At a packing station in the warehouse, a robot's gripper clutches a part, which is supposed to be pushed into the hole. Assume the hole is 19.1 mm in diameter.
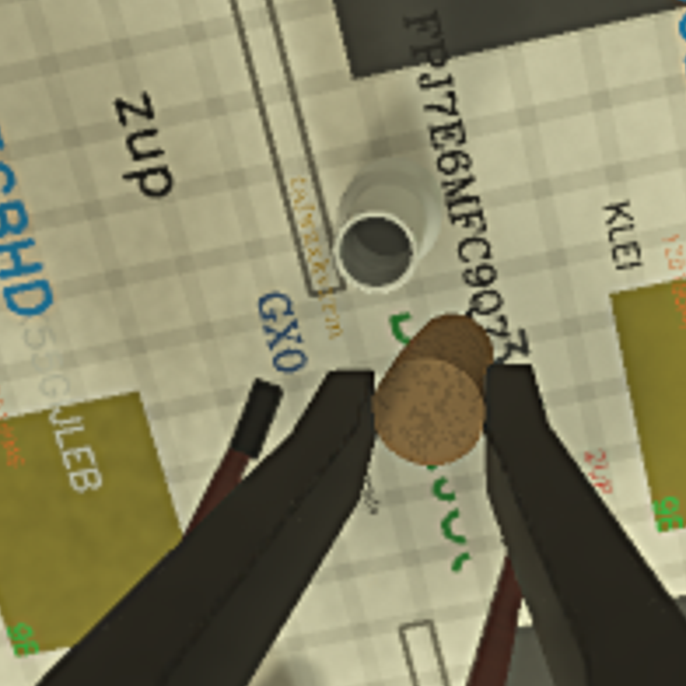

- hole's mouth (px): (375, 252)
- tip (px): (453, 351)
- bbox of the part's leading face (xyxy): [414, 313, 493, 389]
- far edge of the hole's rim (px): (367, 285)
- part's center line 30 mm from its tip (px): (429, 410)
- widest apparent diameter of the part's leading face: 80 px
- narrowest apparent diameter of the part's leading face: 75 px
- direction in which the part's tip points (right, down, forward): [0.10, -0.23, 0.97]
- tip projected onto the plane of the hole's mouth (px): (465, 247)
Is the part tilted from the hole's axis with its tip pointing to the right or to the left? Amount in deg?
right, 6 degrees
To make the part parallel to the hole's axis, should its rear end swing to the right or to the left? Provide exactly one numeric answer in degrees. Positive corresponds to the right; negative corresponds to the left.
6
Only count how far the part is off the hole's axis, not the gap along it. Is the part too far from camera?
No
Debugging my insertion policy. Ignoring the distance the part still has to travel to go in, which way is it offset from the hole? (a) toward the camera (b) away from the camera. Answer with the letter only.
a
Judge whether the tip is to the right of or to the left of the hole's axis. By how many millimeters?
right, 22.5 mm
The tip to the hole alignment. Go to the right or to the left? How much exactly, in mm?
left, 22.5 mm
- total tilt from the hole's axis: 6 degrees
